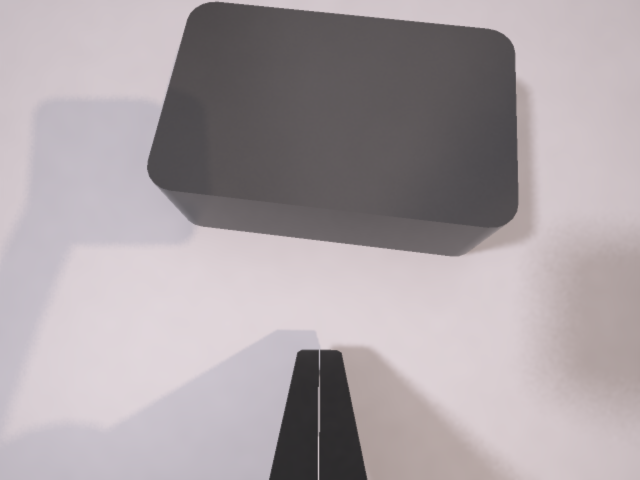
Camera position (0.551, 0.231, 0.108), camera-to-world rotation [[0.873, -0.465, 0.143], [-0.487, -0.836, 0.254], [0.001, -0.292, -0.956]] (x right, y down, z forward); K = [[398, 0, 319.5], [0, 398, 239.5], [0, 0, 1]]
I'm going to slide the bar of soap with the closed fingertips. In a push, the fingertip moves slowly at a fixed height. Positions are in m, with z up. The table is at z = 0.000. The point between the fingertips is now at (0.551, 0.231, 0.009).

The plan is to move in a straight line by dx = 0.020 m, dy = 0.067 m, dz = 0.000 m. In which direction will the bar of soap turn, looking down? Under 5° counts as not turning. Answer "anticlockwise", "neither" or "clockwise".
clockwise
